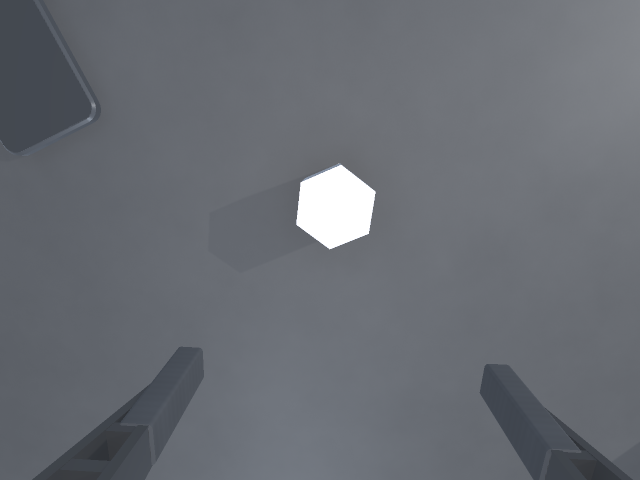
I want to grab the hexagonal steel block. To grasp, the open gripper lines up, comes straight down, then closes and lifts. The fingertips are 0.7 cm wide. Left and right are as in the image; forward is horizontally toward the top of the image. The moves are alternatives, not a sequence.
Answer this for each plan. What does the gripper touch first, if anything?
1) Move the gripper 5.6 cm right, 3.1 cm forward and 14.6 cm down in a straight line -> The hexagonal steel block
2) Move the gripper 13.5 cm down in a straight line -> Nothing
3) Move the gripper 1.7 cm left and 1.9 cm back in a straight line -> Nothing
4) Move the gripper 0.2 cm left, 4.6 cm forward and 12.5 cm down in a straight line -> Nothing
